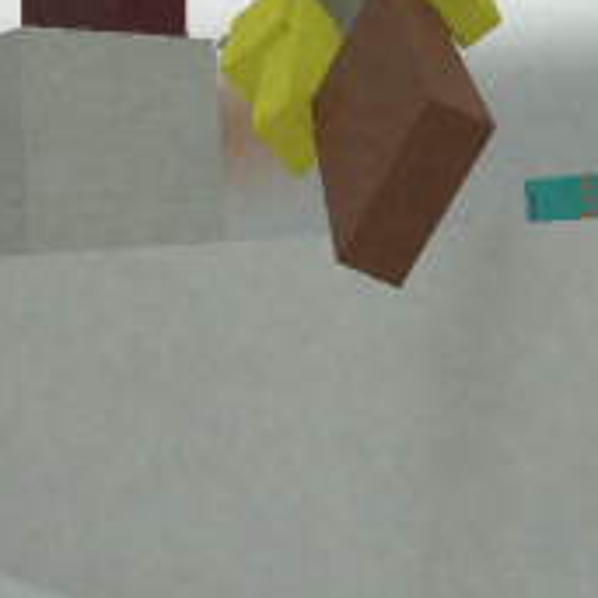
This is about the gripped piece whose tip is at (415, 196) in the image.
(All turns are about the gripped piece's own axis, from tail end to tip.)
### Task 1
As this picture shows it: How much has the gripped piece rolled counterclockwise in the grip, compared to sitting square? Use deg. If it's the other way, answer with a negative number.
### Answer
+23
